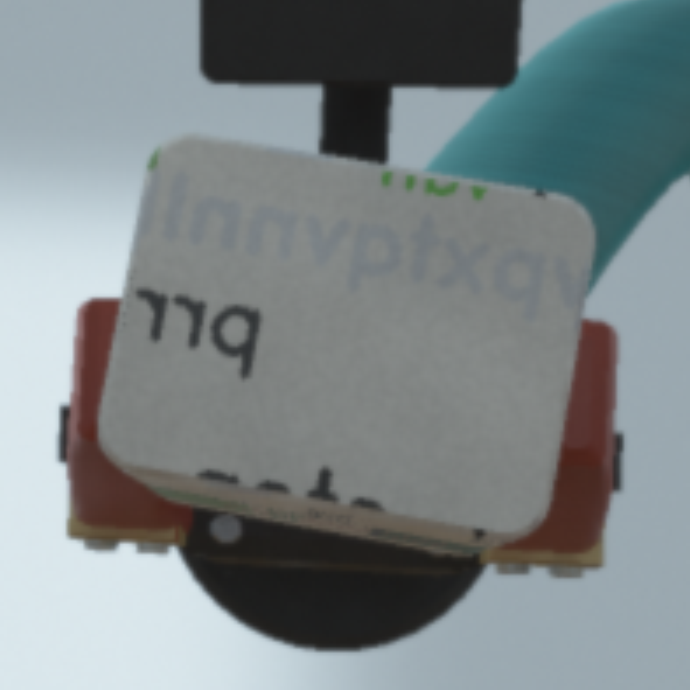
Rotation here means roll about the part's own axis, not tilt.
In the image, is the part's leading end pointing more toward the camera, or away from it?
Toward

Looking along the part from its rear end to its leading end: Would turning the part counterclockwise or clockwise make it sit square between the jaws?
Clockwise

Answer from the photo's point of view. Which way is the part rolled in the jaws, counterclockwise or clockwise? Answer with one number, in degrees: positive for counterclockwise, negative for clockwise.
-7

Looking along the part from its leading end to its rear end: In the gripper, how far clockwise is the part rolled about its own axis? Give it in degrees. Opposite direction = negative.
7

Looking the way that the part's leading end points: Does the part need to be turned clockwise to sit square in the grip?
Yes
